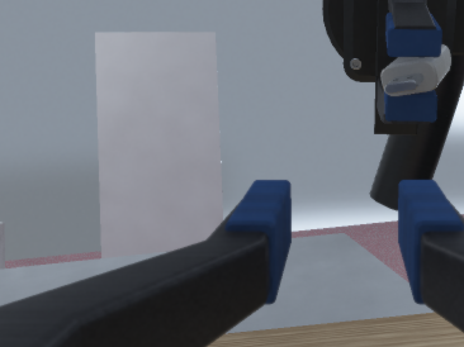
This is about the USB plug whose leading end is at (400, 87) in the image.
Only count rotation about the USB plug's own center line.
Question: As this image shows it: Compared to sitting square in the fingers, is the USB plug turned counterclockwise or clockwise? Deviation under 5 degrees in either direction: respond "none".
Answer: counterclockwise
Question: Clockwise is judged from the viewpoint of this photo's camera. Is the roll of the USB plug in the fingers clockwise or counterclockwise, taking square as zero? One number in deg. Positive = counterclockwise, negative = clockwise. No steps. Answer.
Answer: +16
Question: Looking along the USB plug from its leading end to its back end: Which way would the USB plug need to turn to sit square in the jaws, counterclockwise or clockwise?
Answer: clockwise
